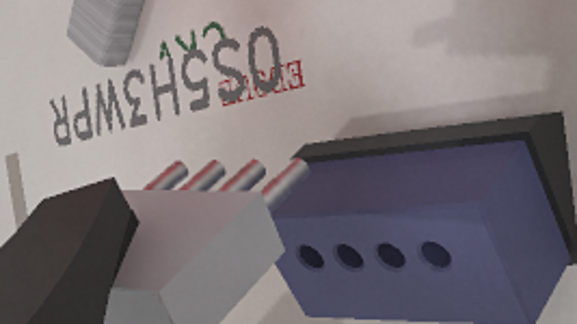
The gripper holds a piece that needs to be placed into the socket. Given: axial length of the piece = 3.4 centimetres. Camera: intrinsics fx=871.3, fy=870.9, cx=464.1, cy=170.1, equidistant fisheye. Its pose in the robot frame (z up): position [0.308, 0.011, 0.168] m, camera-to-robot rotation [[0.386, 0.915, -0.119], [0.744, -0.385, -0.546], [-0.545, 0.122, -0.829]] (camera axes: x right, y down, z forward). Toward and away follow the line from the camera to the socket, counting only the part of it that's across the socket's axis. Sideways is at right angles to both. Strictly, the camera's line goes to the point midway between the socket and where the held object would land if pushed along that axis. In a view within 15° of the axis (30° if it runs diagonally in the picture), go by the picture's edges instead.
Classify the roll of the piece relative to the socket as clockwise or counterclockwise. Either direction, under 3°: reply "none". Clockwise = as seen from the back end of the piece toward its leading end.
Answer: Clockwise
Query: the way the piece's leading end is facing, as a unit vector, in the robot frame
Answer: [-0.41, 0.07, -0.91]
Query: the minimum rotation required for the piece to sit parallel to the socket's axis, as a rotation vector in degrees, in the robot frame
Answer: [4, 2, -2]
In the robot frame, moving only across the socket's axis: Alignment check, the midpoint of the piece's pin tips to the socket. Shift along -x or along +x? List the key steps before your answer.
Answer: Move right ≈ 23.2 mm, along [0.89, 0.22, -0.40]
Move farther from the camera ≈ -3.0 mm, along [0.14, -0.96, -0.23]
x: 23.2 × 0.89 + -3.0 × 0.14 = 20.2 mm
Answer: +x
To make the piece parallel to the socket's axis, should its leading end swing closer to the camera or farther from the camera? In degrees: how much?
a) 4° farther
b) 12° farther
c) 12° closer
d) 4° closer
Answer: d
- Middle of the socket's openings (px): (368, 257)
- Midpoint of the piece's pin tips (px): (236, 168)
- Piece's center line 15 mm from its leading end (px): (174, 225)
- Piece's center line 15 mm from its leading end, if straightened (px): (173, 229)
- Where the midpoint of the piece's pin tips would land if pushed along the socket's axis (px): (245, 160)
